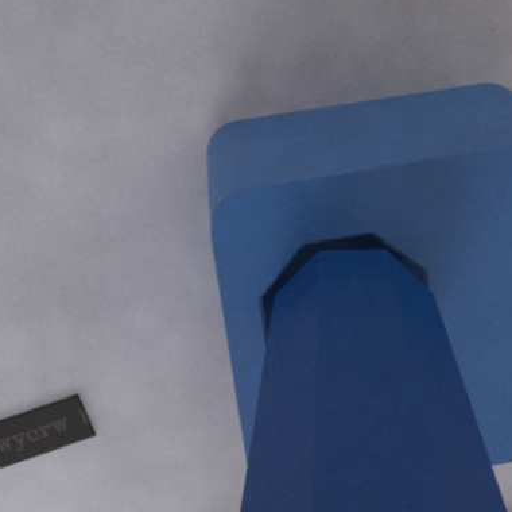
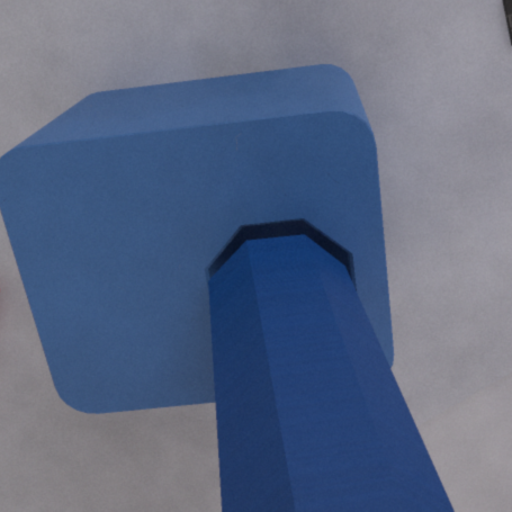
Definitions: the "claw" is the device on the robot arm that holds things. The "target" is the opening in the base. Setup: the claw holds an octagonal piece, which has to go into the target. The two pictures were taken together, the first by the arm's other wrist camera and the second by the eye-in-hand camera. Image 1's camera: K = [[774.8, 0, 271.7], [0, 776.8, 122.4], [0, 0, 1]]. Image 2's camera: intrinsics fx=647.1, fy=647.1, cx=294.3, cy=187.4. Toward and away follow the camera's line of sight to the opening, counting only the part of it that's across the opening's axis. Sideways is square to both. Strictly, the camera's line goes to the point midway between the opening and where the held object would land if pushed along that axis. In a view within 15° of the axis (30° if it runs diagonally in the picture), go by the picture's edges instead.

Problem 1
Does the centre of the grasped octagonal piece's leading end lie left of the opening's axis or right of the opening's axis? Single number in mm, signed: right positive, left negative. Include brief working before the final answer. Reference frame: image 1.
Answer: Tip at (354, 322), opening at (347, 316)
Gap along the axis ≈ 3.2 mm
Pushed straight in, it lands at (351, 315)
Its miss has a component of 4.0 px right
Scale that way ≈ 4.25 px/mm
Offset = 4.0 / 4.25 = 0.9 mm
So: 0.9
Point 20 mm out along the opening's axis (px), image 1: (365, 361)
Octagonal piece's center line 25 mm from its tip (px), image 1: (358, 377)
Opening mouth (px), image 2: (282, 288)
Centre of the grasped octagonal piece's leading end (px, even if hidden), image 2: (278, 295)
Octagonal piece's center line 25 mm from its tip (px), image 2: (292, 353)
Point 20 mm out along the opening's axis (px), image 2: (279, 329)
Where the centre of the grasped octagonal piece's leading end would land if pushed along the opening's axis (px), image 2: (278, 289)

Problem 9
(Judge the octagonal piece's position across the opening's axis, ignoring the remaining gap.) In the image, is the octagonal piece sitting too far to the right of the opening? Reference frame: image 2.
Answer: No

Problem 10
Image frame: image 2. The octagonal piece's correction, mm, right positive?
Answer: 0.9 mm
